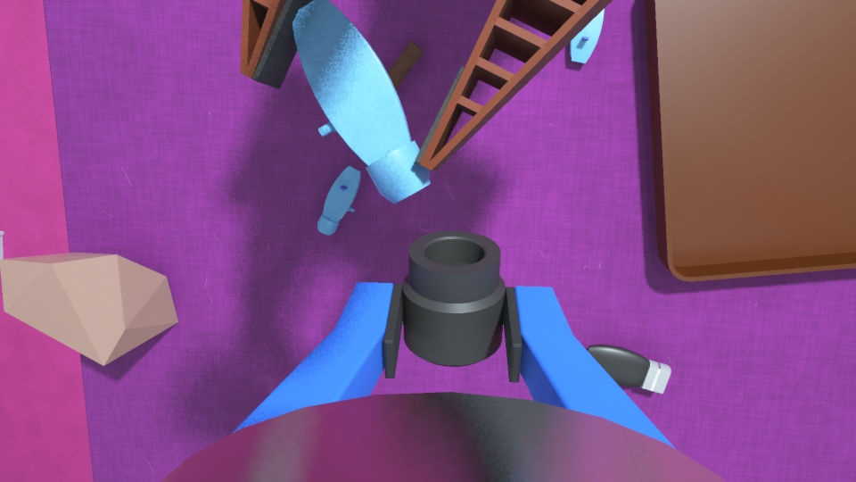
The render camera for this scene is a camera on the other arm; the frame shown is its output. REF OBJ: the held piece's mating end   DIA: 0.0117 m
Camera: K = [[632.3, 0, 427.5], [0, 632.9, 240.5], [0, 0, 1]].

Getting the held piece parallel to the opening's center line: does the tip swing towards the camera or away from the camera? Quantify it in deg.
away, 20 deg

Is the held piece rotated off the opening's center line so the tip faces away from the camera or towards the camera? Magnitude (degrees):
towards, 20 deg

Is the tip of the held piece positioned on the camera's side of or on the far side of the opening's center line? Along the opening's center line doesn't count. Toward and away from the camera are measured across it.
camera's side

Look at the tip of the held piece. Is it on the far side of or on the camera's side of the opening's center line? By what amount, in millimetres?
camera's side, 1.4 mm

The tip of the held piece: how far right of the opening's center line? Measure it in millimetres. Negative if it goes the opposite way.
-9.2

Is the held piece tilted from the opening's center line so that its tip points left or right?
right

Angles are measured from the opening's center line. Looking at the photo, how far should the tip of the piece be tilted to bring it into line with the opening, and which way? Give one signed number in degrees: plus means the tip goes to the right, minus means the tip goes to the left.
-29°
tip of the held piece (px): [412, 193]
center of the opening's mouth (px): [454, 250]
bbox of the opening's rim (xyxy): [424, 237, 484, 265]
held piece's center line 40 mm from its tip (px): [316, 20]
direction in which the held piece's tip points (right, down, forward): [0.48, 0.87, 0.10]

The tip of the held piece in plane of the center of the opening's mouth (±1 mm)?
no
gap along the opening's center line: 14.1 mm
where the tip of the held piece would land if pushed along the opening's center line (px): [412, 253]
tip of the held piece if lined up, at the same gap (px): [455, 191]
